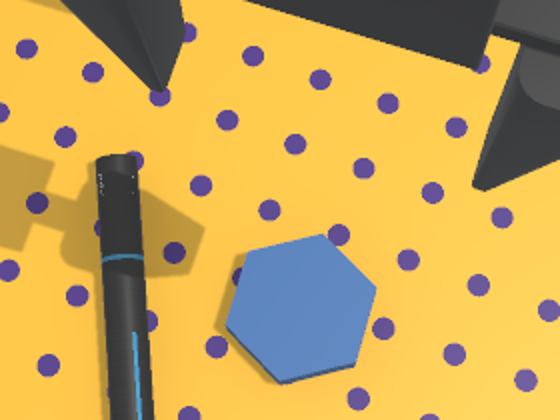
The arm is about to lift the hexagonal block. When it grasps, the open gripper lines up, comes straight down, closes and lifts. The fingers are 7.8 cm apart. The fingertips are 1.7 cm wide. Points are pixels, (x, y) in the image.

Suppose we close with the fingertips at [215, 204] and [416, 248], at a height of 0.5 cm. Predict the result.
It slips out as the fingers close.
